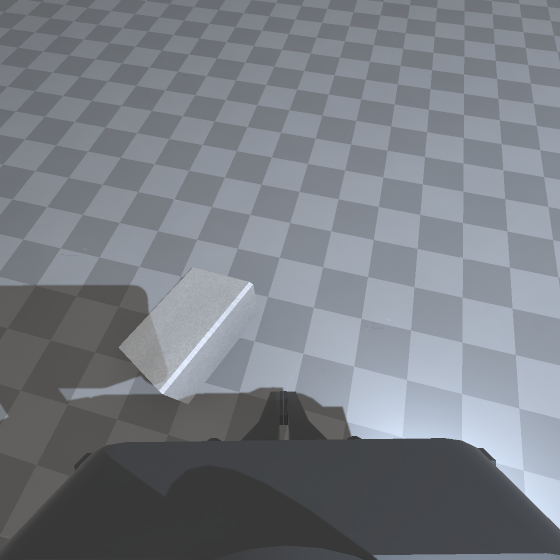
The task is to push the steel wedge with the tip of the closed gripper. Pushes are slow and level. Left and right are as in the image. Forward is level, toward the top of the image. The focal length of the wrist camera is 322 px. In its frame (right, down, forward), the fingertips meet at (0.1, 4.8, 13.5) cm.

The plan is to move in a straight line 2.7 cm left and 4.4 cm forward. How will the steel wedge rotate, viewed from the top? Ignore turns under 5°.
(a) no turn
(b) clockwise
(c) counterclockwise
c

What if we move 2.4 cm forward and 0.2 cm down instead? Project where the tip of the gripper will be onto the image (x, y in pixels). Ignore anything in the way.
(283, 339)

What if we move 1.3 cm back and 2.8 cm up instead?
(284, 426)
